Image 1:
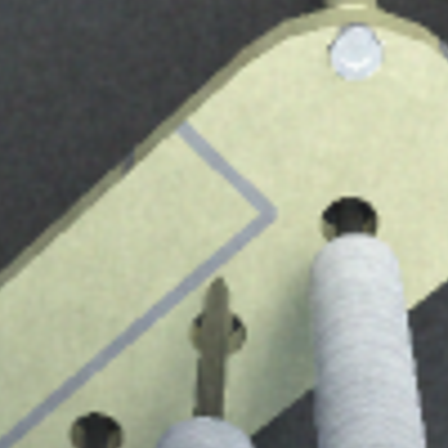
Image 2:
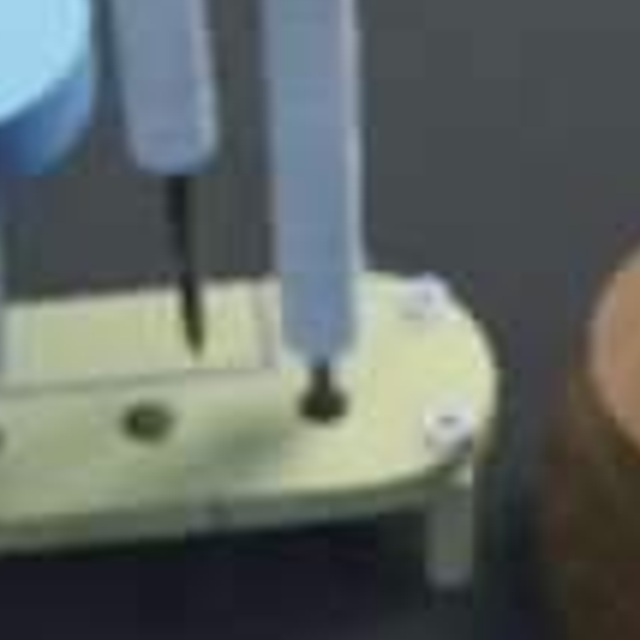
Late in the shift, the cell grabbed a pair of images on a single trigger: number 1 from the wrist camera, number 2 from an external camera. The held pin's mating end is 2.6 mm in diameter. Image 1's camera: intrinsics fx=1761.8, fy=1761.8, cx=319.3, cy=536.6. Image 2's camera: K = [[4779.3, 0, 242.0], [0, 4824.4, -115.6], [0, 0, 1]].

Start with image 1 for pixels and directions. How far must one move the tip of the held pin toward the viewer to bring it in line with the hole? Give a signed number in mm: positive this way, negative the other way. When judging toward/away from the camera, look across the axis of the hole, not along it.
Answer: -7.6

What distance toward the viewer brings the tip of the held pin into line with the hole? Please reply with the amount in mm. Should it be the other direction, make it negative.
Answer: -7.6

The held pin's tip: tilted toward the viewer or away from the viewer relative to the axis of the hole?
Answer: toward

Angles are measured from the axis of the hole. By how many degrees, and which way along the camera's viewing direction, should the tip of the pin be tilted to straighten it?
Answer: 1.8° away from the camera

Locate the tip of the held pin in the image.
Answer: [219, 276]

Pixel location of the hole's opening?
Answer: [218, 333]

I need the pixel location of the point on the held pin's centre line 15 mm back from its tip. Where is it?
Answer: [212, 362]

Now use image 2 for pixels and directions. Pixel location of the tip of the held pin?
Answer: [198, 360]

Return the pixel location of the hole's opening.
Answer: [148, 422]

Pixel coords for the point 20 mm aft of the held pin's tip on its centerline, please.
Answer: [181, 212]

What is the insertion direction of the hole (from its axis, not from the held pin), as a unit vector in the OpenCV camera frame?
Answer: [0.03, 0.77, 0.64]

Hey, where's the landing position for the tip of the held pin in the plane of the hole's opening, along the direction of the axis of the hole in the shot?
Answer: [199, 377]

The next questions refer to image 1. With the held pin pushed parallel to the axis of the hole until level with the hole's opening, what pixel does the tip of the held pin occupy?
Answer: [220, 263]

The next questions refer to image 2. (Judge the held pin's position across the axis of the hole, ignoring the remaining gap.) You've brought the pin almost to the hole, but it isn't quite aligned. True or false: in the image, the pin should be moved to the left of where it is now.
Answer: True

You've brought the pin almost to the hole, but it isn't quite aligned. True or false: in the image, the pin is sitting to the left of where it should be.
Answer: False
